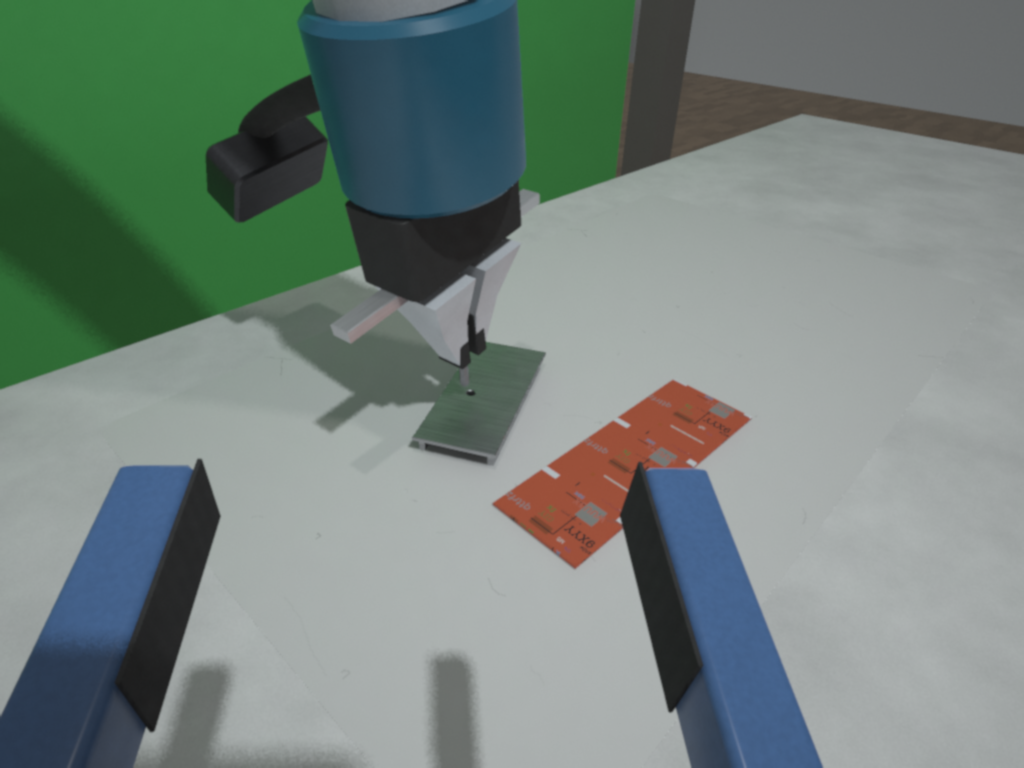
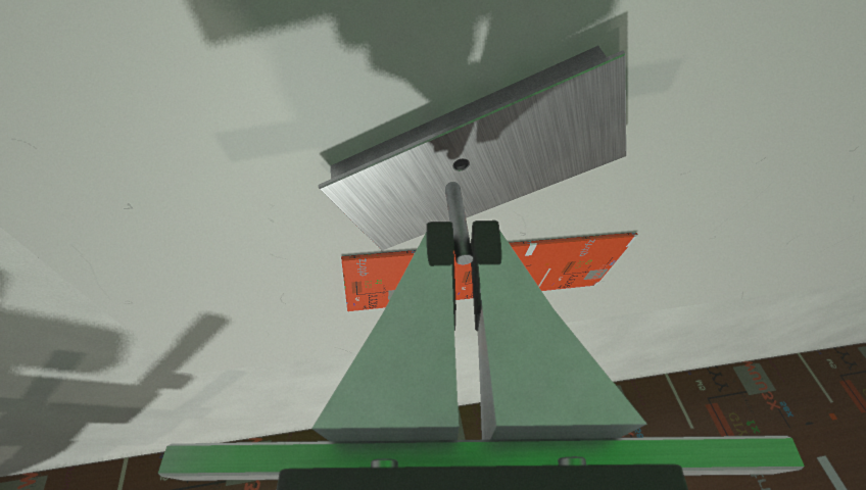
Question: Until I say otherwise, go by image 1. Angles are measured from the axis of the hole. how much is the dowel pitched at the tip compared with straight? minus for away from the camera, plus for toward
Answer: -3.4°

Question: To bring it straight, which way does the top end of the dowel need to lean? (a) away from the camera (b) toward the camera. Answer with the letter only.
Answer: a

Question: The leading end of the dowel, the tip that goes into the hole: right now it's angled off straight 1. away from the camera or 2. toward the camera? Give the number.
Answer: 1

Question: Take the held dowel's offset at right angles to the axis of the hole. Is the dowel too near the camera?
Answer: Yes

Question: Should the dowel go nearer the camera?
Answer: No

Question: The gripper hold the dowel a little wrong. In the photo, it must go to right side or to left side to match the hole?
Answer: Right side
